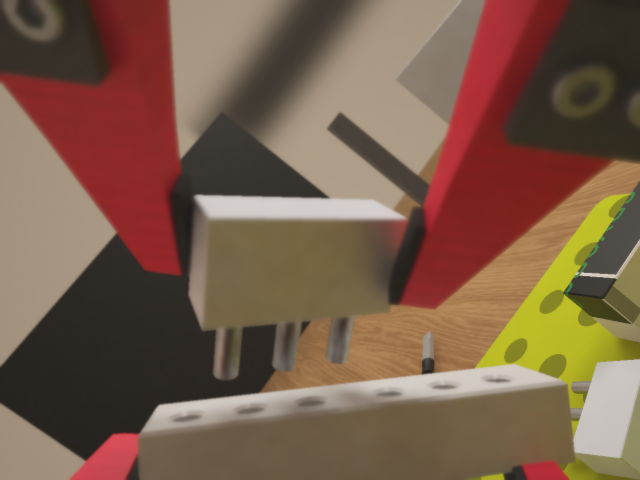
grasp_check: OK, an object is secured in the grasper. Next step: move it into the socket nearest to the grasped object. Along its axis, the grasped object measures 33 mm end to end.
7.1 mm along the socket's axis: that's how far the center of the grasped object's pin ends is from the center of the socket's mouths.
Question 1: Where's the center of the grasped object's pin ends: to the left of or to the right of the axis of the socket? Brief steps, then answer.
Leading end at (284, 364), socket at (250, 408)
Gap along the axis ≈ 7.1 mm
Pushed straight in, it lands at (286, 400)
Its miss has a component of 36.3 px right
Scale that way ≈ 5.08 px/mm
Offset = 36.3 / 5.08 = 7.1 mm
=> right
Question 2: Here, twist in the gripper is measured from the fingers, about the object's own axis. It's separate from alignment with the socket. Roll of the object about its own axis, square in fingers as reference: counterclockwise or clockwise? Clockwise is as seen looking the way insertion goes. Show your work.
Across its leading end, its midline runs from (214, 374) to (345, 356)
Square in the fingers, that would run from (214, 355) to (352, 374)
So it's rolled about 26° counterclockwise
=> counterclockwise
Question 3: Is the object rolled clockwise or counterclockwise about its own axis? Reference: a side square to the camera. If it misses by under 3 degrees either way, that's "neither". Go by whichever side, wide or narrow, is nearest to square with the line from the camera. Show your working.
Across its leading end, its midline runs from (214, 374) to (345, 356)
Square to the camera, that would run from (214, 356) to (352, 372)
So it's rolled about 24° counterclockwise
=> counterclockwise
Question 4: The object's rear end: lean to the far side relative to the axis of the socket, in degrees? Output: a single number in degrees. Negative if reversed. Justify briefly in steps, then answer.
If it were straight, the object would be seen about 79° from end-on
It's seen about 56° from end-on
Its rear end leans 79 - 56 = 23° to the near side, so its leading end points to the far side
=> -23
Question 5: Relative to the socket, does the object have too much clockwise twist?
No.
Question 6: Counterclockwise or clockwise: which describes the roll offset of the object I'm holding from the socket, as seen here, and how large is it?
Counterclockwise, 16°.
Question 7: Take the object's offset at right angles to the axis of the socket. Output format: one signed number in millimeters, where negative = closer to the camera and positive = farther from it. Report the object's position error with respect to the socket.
3.1
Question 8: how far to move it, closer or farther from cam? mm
closer, 3.1 mm
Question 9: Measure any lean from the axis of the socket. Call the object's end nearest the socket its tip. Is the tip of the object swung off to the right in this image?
No.
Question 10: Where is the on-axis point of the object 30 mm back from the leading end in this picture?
(302, 225)
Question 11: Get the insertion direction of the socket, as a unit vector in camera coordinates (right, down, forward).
[0.07, 1.00, -0.06]
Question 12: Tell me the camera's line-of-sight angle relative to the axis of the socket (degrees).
75 degrees
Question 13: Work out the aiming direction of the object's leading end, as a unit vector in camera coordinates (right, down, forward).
[-0.13, 0.94, 0.32]
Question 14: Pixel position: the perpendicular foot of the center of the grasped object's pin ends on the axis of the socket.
(248, 371)
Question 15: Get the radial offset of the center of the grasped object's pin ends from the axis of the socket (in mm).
7.8 mm
